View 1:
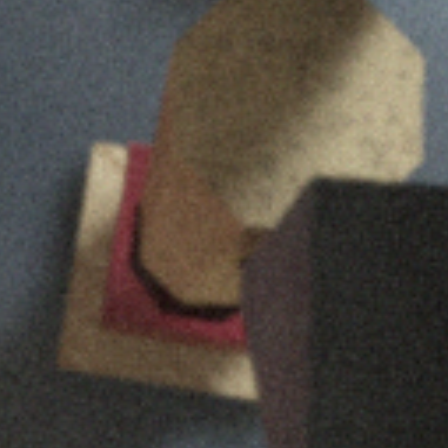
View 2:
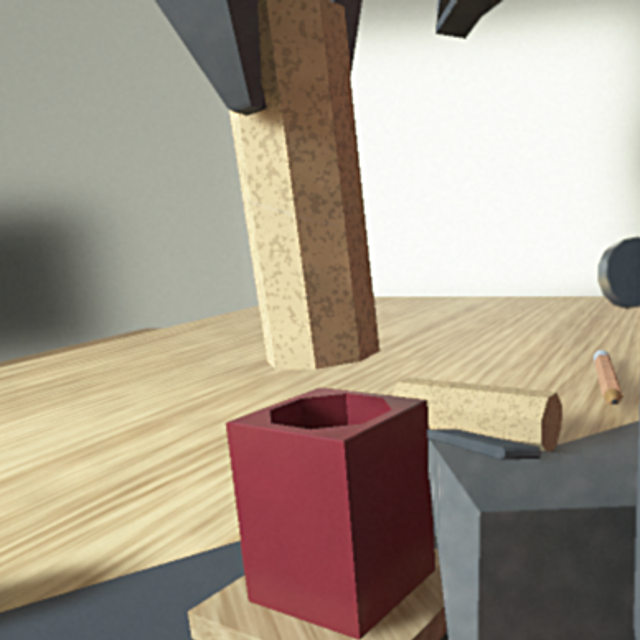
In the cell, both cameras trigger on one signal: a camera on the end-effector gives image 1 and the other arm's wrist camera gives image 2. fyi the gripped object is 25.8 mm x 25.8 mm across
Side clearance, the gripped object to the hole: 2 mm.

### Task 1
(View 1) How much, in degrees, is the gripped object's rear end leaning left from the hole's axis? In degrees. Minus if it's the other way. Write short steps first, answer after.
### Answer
Leading end at (210, 233)
50 mm back along its center line: (256, 166)
If it were straight, that would be at (242, 173)
The difference has a component of 13.4 px right
At about 7.63 px/mm, that's 13.4 / 7.63 = 1.8 mm
Its rear end leans asin(1.8 / 50) = 2° that way, so its leading end points left
Answer: -2
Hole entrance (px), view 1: (204, 246)
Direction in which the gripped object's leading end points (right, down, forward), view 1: [-0.13, 0.03, 0.99]
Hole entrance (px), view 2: (329, 409)
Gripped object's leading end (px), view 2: (323, 356)
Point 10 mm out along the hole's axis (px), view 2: (326, 371)
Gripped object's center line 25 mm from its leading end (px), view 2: (310, 253)
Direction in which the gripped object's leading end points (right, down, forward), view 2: [0.09, 0.96, 0.27]
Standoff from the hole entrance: 13.9 mm
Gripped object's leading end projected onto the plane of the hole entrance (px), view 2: (328, 410)
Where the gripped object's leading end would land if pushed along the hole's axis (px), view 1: (204, 243)

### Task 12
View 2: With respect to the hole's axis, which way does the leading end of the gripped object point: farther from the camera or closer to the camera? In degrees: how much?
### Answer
0°

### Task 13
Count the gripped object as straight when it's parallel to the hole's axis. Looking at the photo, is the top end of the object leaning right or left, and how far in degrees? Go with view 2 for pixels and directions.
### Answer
Left, 2°
